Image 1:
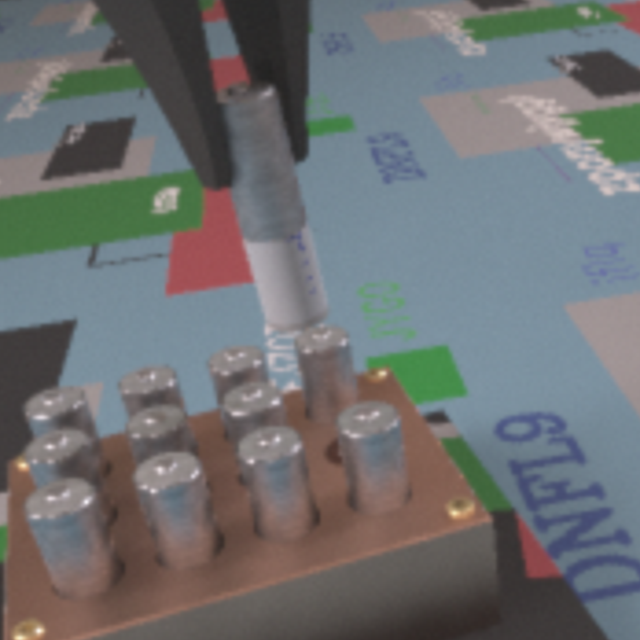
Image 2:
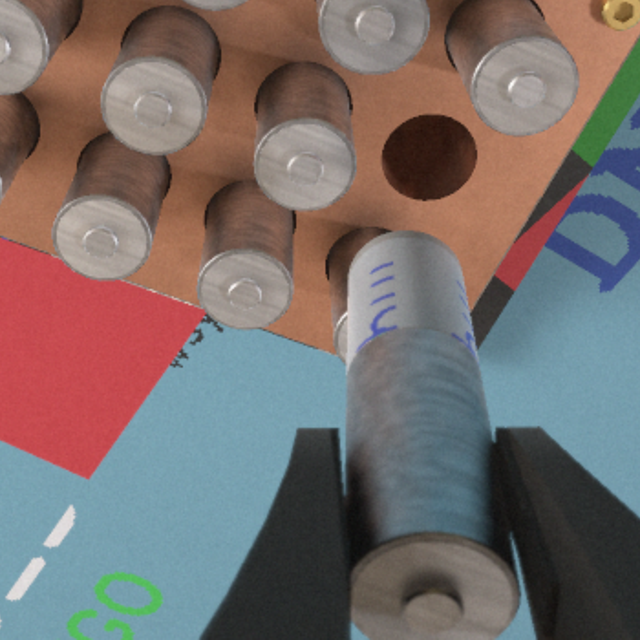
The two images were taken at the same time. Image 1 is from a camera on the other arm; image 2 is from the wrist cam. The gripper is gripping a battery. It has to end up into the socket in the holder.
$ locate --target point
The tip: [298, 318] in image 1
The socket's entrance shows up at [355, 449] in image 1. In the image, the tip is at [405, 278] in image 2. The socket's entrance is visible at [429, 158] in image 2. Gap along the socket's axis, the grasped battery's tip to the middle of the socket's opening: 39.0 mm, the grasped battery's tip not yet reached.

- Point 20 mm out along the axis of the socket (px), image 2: [446, 217]

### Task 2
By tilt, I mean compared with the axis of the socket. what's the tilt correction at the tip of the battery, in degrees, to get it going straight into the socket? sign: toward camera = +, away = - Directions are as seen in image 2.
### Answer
+2°

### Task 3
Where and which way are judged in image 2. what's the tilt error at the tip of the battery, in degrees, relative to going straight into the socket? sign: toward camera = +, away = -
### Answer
-2°
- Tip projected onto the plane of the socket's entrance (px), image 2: [379, 149]

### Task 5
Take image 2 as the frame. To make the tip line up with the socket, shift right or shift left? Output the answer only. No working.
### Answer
Right

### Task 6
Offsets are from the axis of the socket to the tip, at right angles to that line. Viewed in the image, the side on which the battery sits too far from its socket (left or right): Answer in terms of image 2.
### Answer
Left
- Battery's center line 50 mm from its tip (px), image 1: [239, 91]
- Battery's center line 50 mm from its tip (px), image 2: [431, 600]
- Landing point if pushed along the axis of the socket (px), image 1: [326, 461]
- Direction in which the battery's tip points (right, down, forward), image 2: [0.06, -0.45, 0.89]

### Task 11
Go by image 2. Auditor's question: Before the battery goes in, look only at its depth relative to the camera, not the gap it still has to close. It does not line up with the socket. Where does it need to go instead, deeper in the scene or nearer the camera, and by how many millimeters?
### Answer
Deeper in the scene, 4 mm

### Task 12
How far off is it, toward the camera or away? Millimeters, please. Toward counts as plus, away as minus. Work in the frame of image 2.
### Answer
+4 mm

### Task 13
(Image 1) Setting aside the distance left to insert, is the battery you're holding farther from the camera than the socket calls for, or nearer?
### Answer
Nearer
